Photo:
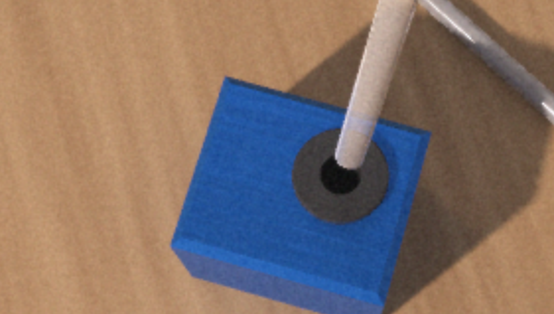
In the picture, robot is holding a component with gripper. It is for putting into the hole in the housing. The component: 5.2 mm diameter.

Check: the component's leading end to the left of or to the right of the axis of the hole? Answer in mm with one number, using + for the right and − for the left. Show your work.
Bottom at (349,156), hole at (340,174)
Gap along the axis ≈ 18.4 mm
Pushed straight in, it lands at (347,183)
Its miss has a component of 7.2 px to the right
Scale that way ≈ 5.13 px/mm
Offset = 7.2 / 5.13 = 1.4 mm
Answer: 1.4
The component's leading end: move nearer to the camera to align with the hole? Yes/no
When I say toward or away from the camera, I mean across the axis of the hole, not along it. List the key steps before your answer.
Bottom at (349,156), hole at (340,174)
Gap along the axis ≈ 18.4 mm
Pushed straight in, it lands at (347,183)
Its miss has a component of 8.1 px nearer to the camera
Scale that way ≈ 4.96 px/mm
Offset = 8.1 / 4.96 = 1.6 mm
Answer: No
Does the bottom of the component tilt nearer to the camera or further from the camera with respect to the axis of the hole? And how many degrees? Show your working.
Bottom at (349,156)
30 mm back along its center line: (381,56)
If it were straight, that would be at (355,98)
The difference has a component of 46.4 px further from the camera
At about 6.32 px/mm, that's 46.4 / 6.32 = 7.3 mm
Its upper end leans asin(7.3 / 30) = 14° that way, so its bottom points nearer to the camera
Answer: Nearer, 14°
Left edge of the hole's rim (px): (319,172)
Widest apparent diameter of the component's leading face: 29 px
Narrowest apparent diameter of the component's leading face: 25 px
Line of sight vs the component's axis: 32°
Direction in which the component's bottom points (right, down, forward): [-0.13, 0.44, 0.89]
